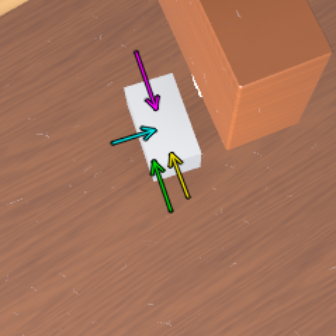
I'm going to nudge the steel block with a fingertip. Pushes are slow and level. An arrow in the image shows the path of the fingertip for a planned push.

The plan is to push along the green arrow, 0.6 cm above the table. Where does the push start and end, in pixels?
From (170, 210) to (154, 161)

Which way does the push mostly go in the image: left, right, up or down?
up

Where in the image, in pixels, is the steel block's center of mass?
(162, 128)

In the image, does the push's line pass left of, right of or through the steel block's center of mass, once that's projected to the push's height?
Left of it

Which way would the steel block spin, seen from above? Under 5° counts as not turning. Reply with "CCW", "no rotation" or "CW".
CW
